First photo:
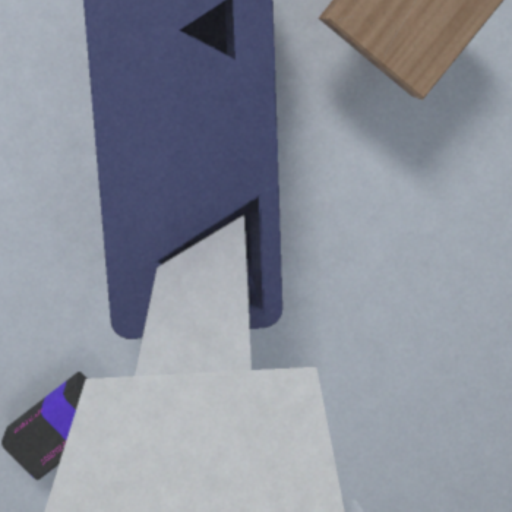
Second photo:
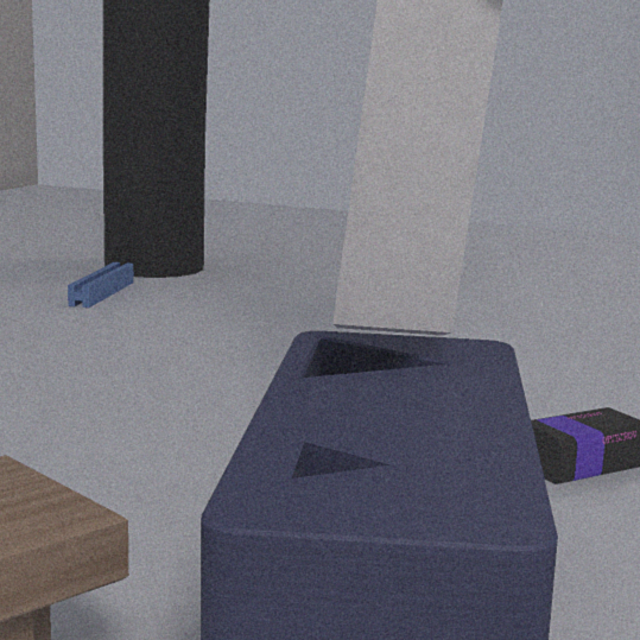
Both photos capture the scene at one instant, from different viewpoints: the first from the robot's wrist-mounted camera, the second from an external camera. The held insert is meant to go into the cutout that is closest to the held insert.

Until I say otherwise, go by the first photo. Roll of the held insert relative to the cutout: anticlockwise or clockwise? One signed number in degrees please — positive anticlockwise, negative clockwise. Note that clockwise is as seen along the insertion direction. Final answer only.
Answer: 1
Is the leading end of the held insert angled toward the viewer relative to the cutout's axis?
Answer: Yes
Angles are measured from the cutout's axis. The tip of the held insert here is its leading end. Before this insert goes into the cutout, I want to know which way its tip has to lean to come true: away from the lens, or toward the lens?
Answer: Away from the lens
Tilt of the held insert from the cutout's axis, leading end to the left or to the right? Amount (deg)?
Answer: Right, 6°
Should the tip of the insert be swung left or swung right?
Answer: It should be swung left.
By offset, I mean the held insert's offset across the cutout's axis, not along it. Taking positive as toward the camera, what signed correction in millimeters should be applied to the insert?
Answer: -2.2 mm
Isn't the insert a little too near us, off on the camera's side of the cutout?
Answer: Yes
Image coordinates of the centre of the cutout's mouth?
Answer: (226, 257)
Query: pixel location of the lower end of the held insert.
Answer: (216, 263)
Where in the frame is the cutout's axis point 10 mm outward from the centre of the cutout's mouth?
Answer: (229, 268)
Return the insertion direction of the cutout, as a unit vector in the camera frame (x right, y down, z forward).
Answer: [-0.10, -0.20, 0.97]
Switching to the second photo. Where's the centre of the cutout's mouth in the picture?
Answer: (358, 357)
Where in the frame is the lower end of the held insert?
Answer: (374, 325)
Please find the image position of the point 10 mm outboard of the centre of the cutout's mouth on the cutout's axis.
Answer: (359, 318)
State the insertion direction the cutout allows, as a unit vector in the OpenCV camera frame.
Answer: [-0.04, 0.97, 0.26]
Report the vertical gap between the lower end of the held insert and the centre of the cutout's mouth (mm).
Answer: 8.6 mm
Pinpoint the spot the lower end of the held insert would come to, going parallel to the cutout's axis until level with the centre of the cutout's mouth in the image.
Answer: (373, 360)
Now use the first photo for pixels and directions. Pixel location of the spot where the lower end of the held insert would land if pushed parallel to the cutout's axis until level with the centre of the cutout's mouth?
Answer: (214, 254)
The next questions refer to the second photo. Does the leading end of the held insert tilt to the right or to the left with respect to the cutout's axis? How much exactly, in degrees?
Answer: Left, 6°
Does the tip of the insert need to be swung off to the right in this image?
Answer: Yes.
